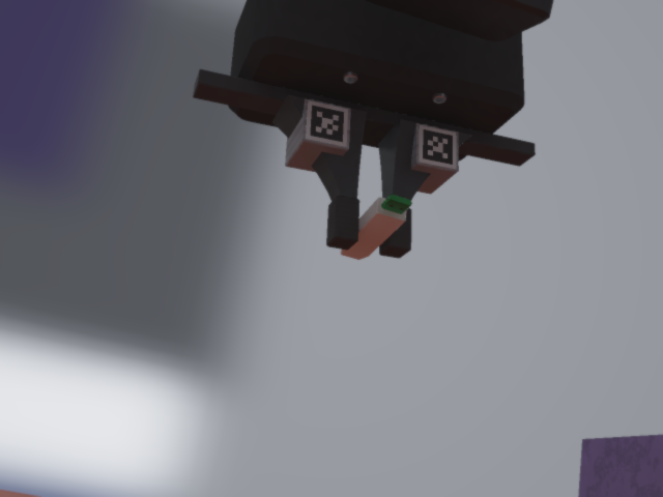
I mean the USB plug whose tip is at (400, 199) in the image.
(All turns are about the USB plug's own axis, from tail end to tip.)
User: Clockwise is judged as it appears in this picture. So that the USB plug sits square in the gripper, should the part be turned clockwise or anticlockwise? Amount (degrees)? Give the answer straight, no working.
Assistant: 7.3° anticlockwise

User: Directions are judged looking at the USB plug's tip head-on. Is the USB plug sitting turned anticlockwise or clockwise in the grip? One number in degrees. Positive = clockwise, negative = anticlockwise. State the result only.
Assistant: 7.3

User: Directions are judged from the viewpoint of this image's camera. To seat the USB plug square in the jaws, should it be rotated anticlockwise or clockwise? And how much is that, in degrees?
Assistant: 7.3° anticlockwise
